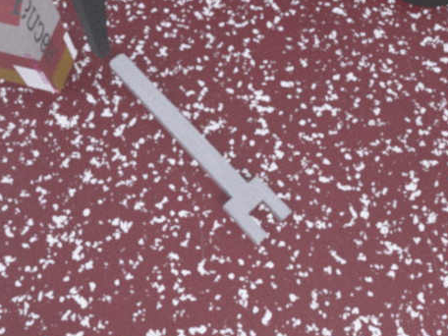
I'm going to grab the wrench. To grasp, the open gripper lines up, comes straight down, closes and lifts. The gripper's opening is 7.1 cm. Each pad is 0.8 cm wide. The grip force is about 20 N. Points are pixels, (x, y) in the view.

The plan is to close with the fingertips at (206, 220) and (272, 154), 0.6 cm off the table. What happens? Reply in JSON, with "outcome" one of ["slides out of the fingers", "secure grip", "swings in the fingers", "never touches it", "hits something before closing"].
{"outcome": "secure grip"}
